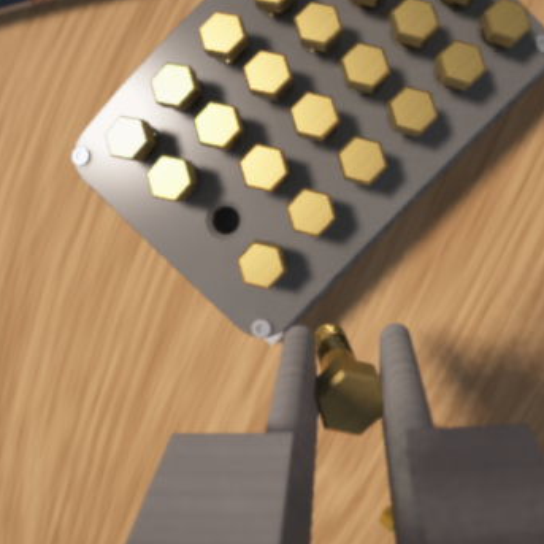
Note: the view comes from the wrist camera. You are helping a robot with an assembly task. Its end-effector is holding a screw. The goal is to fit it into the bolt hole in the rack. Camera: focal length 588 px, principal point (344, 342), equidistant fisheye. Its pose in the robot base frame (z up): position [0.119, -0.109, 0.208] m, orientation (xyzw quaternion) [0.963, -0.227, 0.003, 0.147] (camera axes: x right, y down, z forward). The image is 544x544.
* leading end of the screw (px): (329, 338)
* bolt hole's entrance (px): (225, 220)
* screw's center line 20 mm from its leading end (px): (340, 371)
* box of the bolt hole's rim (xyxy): [210, 205, 239, 234]
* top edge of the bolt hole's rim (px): (225, 205)
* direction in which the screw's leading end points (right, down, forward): [-0.14, -0.35, 0.93]
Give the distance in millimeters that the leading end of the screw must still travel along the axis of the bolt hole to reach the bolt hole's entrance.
Can't tell exactly when looking along the axis: probably 34 to 54 mm. A side view would settle it.
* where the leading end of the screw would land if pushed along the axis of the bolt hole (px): (333, 310)
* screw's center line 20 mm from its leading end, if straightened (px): (327, 358)
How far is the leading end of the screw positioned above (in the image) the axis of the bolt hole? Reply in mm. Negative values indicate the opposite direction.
-28.1
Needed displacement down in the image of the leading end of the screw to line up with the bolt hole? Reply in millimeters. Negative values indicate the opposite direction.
-28.1
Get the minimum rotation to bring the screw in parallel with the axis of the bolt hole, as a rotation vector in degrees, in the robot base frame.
[-11, -3, 0]
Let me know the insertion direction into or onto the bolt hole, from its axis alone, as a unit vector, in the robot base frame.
[0.04, -0.10, -0.99]
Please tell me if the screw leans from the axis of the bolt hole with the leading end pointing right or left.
left
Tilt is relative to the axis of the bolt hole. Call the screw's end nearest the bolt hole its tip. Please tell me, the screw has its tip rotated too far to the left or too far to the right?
Too far to the left.
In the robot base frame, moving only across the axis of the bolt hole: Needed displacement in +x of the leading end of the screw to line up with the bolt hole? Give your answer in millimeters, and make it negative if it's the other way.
-17.1
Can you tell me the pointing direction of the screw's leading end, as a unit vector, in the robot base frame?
[-0.02, 0.10, -0.99]
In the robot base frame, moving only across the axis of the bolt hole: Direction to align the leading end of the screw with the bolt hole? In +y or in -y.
+y
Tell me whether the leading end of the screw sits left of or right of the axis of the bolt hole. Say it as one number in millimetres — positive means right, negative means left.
32.9
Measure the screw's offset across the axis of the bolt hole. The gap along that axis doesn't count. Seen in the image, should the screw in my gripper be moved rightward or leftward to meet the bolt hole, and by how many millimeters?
Leftward, 32.9 mm
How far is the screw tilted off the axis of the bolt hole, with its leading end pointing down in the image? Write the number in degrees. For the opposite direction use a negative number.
-9
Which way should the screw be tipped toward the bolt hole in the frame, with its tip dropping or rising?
dropping
